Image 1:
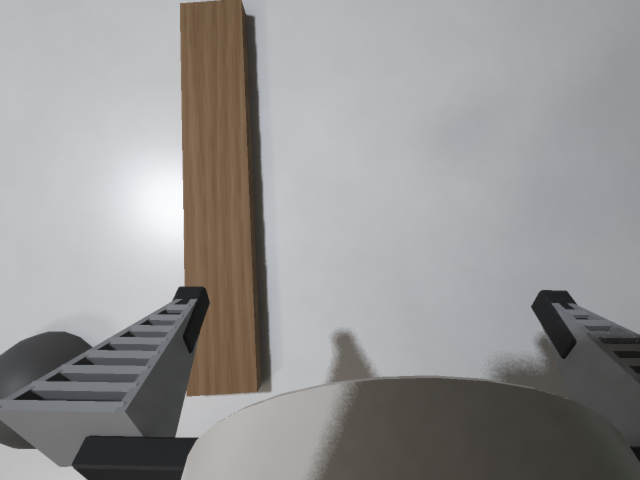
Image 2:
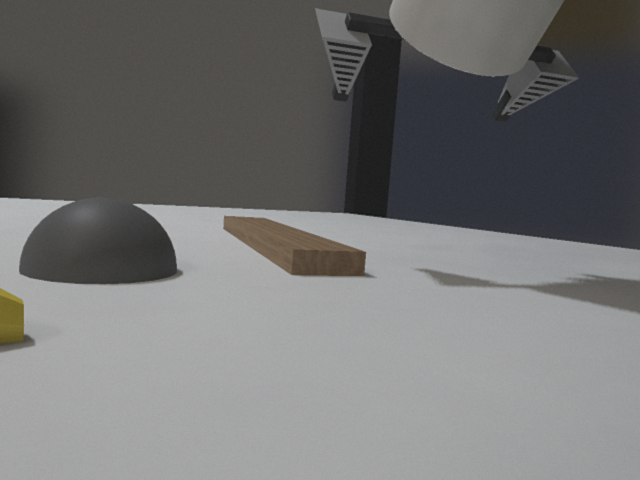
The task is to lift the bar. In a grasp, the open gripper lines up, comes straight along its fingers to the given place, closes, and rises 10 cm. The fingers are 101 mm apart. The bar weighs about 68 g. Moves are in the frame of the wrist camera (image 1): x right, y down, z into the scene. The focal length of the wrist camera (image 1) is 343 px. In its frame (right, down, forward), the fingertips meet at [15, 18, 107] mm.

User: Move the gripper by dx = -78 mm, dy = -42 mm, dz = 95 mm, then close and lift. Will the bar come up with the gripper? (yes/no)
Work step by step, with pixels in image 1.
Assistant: Open fingertips: [128, 197] and [299, 198]
Their height above the table: 10 mm
Way in: clear.
The fingers overlap it by 6 mm from their tips.
Width at the pads: 39 mm
Once gripped, the pads press on it about 5° from head-on.
Weight: about 68 g
Center of mass: [219, 186]
The pads can hold that.
Answer: yes

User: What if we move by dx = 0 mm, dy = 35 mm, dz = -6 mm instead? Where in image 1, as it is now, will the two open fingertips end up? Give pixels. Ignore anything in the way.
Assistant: [202, 416] and [546, 423]

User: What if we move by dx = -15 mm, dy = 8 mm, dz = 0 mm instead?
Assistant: [159, 319] and [483, 323]

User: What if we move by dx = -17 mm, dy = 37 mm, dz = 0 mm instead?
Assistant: [155, 414] and [479, 420]

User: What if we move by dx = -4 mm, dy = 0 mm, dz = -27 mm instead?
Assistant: [155, 313] and [592, 318]
